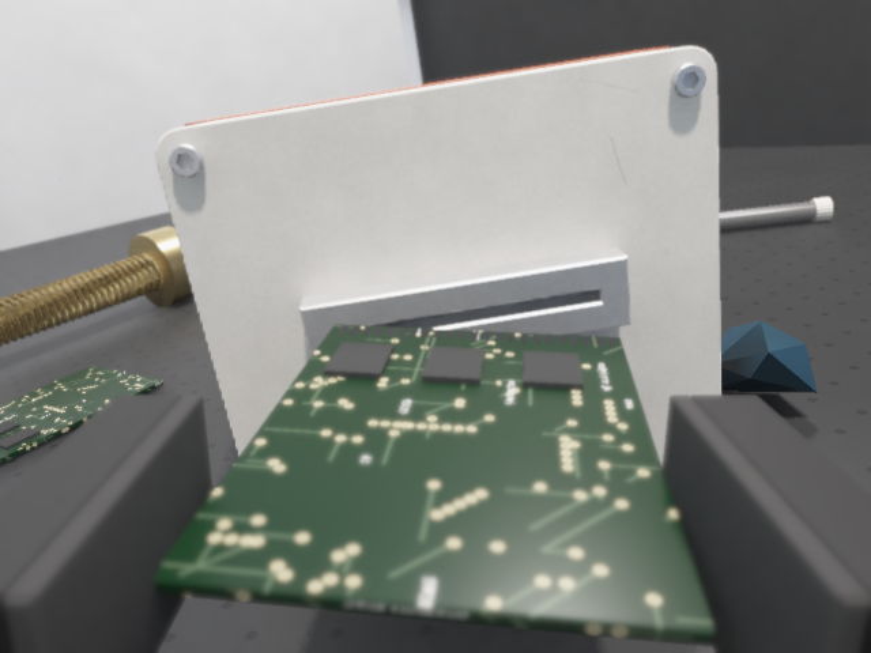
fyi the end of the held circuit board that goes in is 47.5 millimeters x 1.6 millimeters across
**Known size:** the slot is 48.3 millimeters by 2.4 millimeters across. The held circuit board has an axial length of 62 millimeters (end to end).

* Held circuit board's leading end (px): (473, 334)
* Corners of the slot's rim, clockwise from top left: (334, 332), (600, 289), (601, 302), (337, 344)
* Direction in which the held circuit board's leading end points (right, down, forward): [0.12, -0.36, 0.92]
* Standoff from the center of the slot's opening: 9.8 mm
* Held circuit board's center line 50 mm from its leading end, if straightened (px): (526, 506)
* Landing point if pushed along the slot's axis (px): (468, 316)
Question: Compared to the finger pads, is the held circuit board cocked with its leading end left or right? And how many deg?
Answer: Right, 7°
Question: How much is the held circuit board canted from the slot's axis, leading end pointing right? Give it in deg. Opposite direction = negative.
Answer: 10
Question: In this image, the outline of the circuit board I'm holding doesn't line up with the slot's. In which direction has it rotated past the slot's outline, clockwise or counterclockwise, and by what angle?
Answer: Clockwise, 9°.
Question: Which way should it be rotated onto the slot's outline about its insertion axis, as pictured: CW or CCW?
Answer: CCW
